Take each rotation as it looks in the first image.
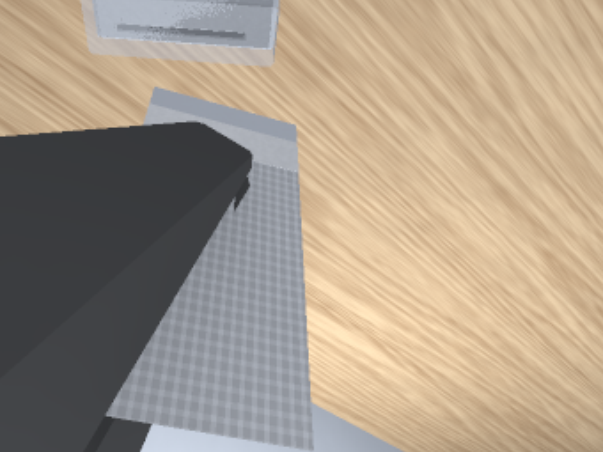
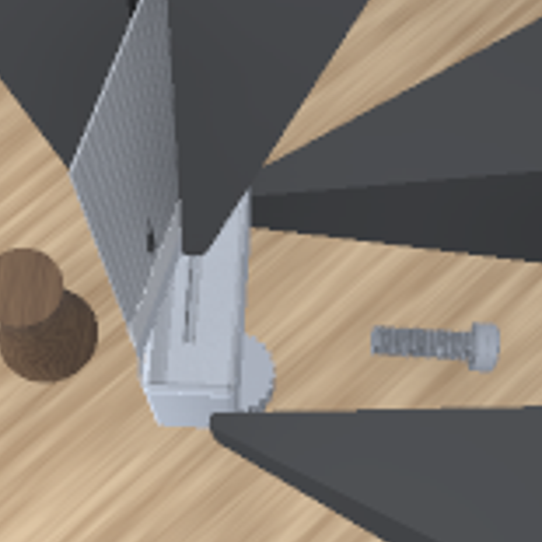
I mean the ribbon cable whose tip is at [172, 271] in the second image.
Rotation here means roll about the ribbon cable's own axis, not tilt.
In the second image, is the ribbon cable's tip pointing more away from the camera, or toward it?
away

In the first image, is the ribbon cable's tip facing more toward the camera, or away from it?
away

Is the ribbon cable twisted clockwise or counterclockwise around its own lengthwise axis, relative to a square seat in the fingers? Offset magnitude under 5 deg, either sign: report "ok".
clockwise

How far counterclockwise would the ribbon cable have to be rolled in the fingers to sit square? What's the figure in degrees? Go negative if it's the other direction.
15
